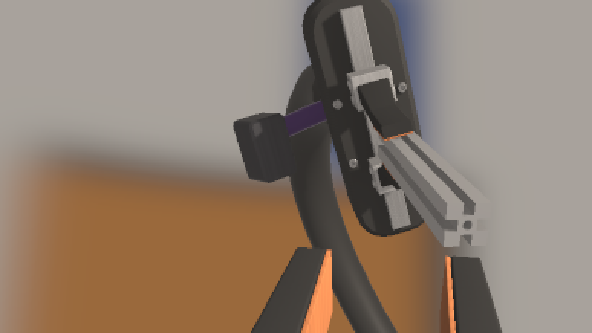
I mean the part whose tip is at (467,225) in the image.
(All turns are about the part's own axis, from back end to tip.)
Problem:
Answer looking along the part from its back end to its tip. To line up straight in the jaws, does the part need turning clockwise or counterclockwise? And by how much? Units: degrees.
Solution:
clockwise, 15°
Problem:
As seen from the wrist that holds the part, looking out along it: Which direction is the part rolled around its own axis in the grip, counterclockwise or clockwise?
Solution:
counterclockwise
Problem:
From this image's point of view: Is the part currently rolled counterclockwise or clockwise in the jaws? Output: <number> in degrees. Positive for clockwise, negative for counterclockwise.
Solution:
+15
